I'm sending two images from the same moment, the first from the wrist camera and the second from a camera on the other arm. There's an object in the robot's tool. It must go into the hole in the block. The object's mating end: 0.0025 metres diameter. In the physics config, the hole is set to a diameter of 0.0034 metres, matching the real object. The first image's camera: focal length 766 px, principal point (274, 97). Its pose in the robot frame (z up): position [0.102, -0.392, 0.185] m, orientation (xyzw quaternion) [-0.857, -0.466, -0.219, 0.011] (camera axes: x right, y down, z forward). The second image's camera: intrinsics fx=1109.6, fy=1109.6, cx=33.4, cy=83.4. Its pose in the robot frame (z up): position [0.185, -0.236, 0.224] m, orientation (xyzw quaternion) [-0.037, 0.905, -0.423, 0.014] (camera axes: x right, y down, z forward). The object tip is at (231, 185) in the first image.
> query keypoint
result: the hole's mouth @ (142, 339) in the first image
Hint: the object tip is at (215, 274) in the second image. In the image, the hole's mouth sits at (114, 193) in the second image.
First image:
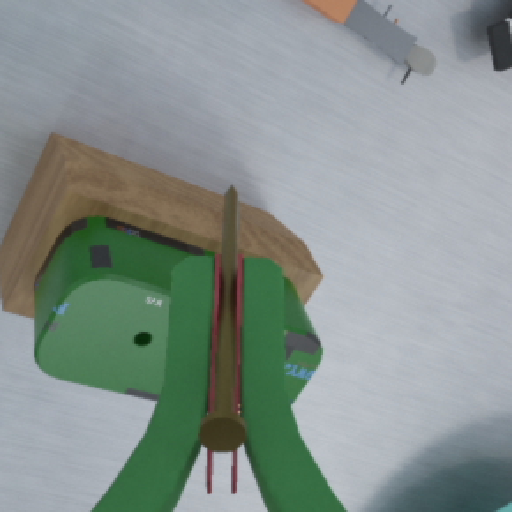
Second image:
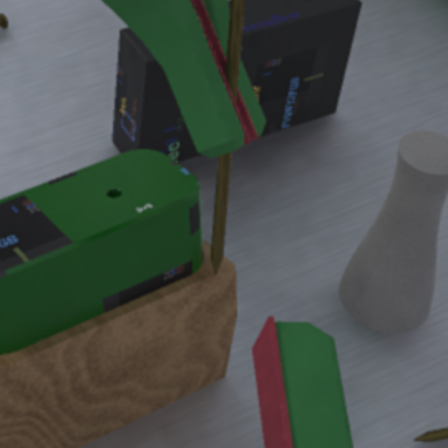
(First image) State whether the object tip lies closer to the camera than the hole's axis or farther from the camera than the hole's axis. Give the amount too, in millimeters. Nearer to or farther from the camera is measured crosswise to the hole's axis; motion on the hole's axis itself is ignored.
27 mm closer
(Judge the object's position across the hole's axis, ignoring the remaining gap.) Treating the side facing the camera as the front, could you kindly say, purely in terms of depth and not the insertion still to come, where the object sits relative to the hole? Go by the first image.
In front of it
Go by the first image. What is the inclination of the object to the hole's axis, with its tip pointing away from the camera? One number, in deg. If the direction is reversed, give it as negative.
+3.4
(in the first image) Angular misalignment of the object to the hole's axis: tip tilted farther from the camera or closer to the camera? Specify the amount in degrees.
3.4° farther
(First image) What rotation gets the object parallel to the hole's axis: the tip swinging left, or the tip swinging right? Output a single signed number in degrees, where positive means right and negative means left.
-13.6
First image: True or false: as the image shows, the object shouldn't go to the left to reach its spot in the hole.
False
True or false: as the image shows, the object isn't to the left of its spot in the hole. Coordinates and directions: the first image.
True
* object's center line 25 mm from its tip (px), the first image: (228, 271)
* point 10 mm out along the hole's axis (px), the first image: (149, 377)
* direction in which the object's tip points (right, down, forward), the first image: [-0.03, -0.41, 0.91]
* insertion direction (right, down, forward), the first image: [-0.27, -0.40, 0.87]
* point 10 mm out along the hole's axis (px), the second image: (110, 153)
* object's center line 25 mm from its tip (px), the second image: (225, 149)
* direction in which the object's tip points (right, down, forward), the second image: [-0.03, 0.96, 0.27]
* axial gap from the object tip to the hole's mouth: 0 mm
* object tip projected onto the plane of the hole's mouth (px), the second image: (215, 275)
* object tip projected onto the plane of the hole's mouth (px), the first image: (231, 184)
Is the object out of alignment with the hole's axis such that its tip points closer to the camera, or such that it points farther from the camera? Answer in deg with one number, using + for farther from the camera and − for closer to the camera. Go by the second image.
-12.0
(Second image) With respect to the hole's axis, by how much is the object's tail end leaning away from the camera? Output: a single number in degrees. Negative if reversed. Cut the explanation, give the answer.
+12.0
